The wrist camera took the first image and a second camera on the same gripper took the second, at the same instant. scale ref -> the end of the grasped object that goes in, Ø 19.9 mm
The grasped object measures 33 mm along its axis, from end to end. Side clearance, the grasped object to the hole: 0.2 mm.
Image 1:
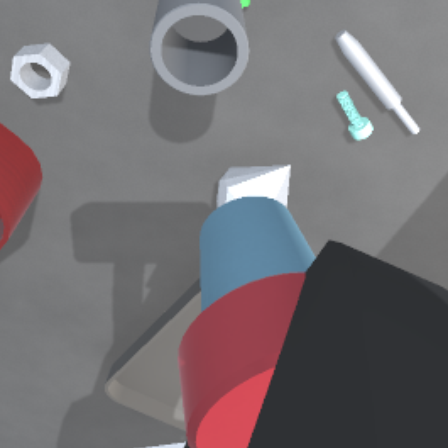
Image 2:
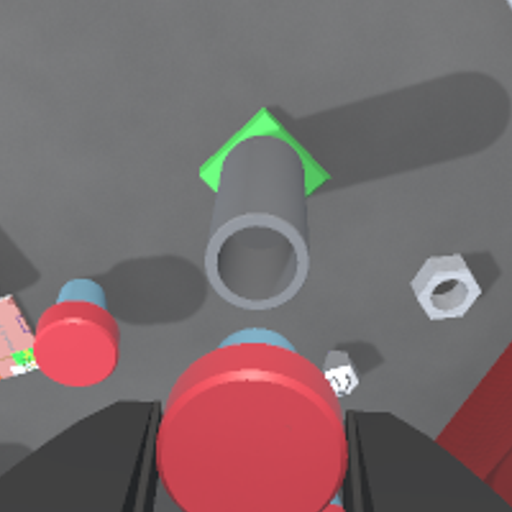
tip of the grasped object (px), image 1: (246, 232)
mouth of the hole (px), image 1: (199, 52)
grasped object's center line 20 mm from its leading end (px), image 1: (274, 329)
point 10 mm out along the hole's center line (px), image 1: (199, 67)
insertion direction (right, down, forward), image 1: [-0.11, -0.52, 0.85]
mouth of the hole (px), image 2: (257, 264)
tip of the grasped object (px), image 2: (255, 370)
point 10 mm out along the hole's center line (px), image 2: (256, 281)
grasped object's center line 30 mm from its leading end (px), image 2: (251, 450)
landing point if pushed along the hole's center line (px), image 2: (262, 228)
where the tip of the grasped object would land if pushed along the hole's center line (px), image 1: (230, 69)
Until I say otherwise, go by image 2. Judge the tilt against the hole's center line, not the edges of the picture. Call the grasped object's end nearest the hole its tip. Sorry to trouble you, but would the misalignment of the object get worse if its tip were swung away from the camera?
Yes
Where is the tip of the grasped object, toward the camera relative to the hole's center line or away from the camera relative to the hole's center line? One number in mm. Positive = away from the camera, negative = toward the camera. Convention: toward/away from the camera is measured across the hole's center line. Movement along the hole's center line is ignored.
-9.6
